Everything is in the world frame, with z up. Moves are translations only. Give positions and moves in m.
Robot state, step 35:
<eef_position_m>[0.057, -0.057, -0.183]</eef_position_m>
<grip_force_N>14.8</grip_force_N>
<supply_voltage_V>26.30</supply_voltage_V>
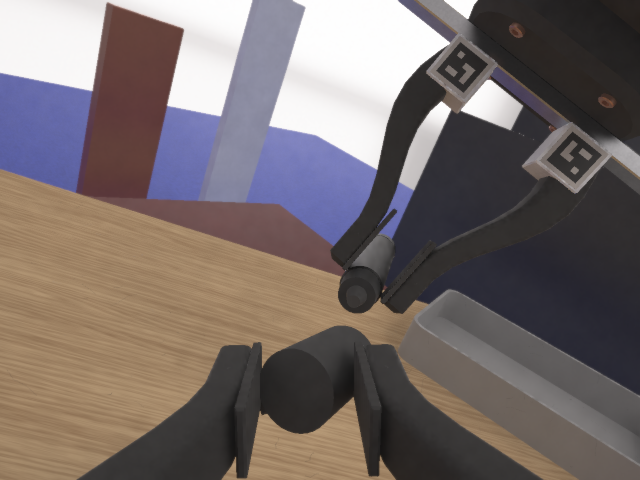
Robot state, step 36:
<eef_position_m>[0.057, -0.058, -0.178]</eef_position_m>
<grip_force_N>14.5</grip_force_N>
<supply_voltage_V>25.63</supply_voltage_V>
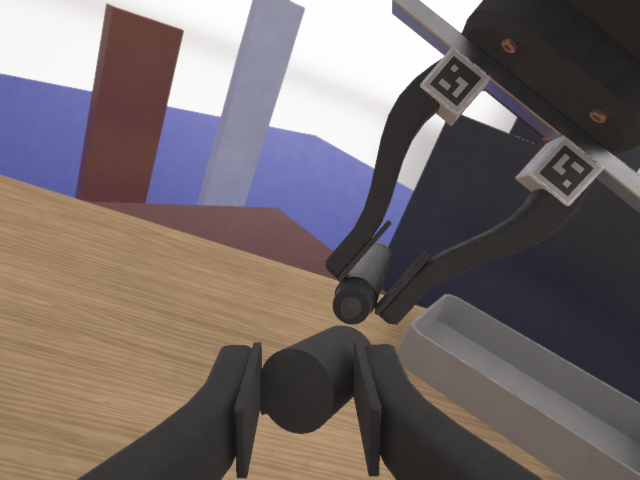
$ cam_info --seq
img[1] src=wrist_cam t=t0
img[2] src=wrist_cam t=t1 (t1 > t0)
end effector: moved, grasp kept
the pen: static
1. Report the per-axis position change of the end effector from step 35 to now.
[0.000, -0.001, 0.005]
